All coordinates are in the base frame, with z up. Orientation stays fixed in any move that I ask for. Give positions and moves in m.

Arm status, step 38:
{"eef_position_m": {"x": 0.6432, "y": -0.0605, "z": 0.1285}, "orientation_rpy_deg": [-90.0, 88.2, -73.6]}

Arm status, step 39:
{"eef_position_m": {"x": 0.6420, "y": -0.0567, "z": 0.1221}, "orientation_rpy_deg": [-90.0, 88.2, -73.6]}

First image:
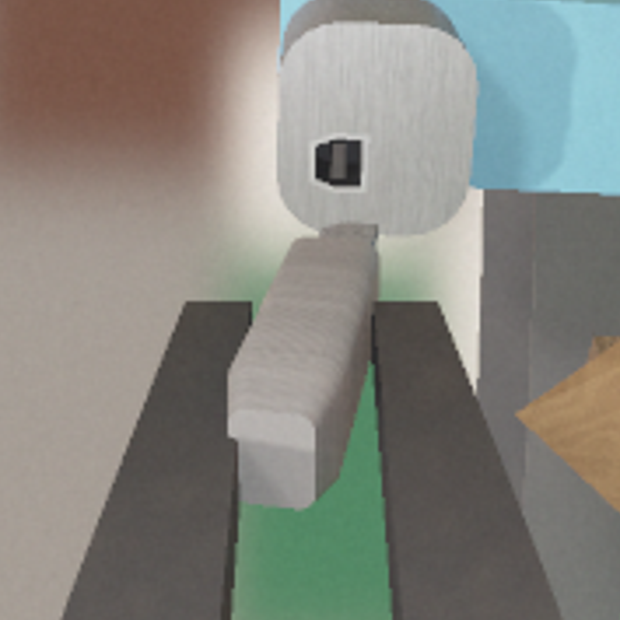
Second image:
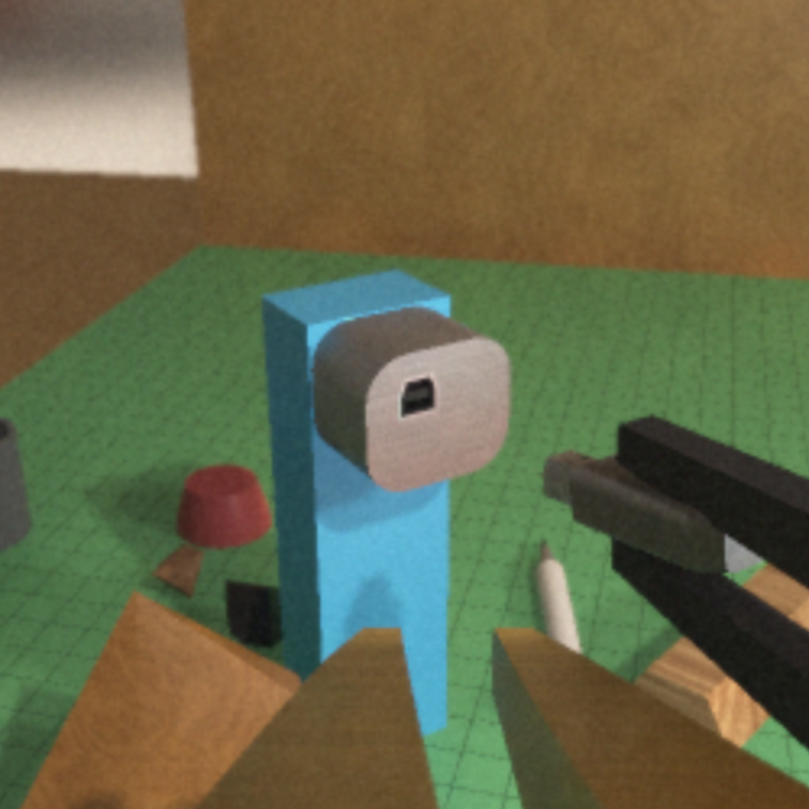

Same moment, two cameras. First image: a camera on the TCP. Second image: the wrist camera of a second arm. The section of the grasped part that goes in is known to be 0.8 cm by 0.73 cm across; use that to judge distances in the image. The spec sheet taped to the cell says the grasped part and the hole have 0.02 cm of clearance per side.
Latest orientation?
[-90.0, 88.2, -73.6]

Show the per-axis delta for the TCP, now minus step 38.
{"x": -0.0012, "y": 0.0038, "z": -0.0064}
